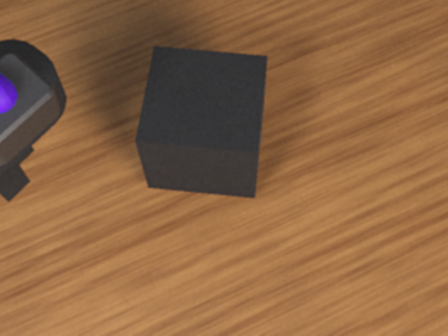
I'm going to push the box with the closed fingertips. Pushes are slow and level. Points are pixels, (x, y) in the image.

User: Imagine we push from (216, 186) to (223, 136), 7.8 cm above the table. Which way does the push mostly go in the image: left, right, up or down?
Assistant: up

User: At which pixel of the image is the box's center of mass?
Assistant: (205, 124)

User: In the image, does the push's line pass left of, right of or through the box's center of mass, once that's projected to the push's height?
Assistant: Right of it

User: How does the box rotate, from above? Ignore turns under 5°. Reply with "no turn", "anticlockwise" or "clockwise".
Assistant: anticlockwise
